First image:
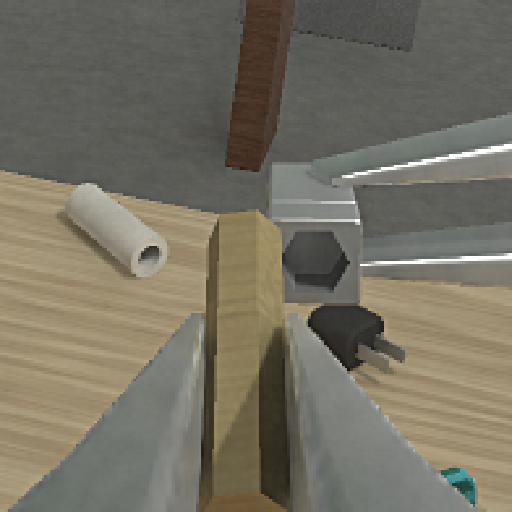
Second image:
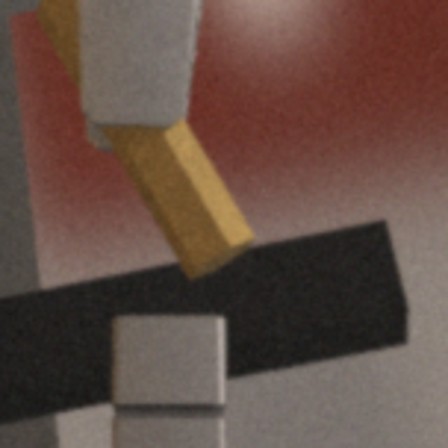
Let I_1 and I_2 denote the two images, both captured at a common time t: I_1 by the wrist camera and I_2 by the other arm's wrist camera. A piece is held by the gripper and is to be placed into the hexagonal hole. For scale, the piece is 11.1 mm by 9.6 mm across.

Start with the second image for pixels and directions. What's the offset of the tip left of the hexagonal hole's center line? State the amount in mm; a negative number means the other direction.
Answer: -7.1
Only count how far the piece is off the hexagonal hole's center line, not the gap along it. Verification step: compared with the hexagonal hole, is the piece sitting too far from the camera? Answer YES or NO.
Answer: YES
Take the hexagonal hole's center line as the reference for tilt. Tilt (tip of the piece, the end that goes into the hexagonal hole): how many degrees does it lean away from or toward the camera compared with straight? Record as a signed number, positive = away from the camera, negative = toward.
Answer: 2.7°
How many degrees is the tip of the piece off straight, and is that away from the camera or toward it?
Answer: 2.7°, away from the camera
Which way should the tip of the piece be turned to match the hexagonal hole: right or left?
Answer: Left
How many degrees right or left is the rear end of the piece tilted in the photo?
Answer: 29.8° left.
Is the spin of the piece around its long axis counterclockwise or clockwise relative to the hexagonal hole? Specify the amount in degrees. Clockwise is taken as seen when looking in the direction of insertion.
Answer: Counterclockwise, 11.0°
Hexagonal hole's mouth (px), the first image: (314, 262)
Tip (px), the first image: (244, 235)
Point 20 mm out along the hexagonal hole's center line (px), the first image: (317, 304)
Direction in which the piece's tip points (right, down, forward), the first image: [0.00, -0.54, 0.84]
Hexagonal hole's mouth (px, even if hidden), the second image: (169, 326)
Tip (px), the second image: (222, 258)
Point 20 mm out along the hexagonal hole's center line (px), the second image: (169, 177)
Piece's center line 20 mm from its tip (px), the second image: (151, 139)
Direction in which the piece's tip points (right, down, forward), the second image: [0.50, 0.82, -0.27]
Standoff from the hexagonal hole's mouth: 11.5 mm
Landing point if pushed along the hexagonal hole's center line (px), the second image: (223, 341)
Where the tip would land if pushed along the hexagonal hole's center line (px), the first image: (247, 215)
